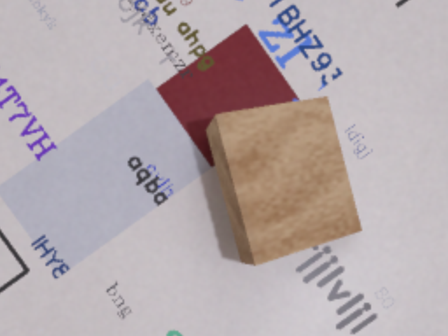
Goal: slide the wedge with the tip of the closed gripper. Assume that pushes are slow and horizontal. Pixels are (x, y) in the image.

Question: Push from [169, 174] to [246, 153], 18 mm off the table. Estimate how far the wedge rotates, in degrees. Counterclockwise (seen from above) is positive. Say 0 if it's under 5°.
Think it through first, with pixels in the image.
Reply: In the image, it goes mostly right.
The center of mass is at [272, 182]. Projected to the push's height, it's at [279, 179].
The push's line passes above the center of mass.
Pushing right, above the center of mass, turns it clockwise.
Answer: -16
